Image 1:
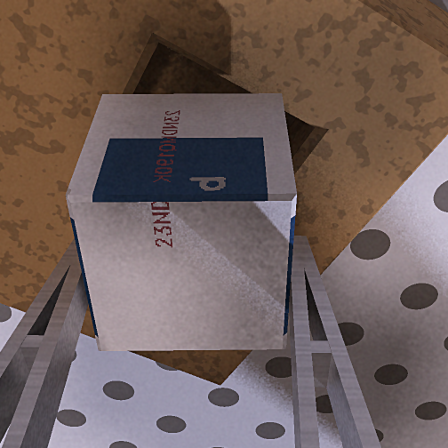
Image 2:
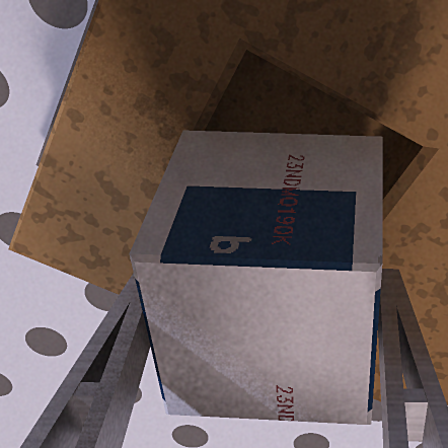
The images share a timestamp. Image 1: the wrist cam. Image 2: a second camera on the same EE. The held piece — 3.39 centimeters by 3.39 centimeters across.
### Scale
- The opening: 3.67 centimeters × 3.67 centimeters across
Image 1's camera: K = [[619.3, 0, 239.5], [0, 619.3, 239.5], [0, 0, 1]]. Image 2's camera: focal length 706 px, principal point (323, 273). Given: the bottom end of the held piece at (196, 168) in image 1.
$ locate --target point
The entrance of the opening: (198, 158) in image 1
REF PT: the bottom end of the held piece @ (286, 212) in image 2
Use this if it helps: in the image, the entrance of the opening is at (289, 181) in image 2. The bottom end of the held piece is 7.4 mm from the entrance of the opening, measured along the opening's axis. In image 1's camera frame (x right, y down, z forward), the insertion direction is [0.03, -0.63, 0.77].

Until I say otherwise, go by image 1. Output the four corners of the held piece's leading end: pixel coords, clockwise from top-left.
(107, 96), (277, 95), (271, 229), (126, 230)
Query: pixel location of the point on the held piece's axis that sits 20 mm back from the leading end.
(191, 226)
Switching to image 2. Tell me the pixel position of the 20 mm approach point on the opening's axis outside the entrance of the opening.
(282, 244)
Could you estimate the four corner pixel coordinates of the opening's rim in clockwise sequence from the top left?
(245, 54), (424, 151), (324, 282), (164, 208)
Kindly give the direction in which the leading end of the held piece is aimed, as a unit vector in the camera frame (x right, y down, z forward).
[0.06, -0.65, 0.76]
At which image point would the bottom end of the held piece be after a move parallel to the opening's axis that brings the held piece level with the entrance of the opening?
(288, 190)
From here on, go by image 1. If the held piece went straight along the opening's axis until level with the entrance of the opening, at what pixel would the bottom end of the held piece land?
(199, 149)
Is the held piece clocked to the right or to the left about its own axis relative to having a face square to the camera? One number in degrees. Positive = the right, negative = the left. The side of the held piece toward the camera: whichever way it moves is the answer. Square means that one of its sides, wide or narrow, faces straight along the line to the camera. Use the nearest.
-6.4
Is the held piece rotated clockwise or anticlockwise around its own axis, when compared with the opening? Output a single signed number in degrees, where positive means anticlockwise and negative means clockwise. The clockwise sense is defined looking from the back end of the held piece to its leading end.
29.8
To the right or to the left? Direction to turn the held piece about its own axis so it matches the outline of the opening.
Right
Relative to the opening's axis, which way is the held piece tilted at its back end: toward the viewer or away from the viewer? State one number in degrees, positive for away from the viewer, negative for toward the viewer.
-1.3
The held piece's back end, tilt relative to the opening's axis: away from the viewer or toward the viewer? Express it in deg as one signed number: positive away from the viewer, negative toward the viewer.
-1.3
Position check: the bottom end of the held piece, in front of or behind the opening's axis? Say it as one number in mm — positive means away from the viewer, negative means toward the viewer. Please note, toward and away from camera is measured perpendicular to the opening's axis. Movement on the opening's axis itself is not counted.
-2
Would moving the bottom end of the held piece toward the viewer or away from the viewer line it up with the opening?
Away
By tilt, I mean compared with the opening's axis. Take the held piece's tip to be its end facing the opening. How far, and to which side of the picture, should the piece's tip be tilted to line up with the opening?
2.0° to the right
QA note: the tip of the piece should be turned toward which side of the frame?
Right
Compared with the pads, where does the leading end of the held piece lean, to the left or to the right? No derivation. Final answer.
Left
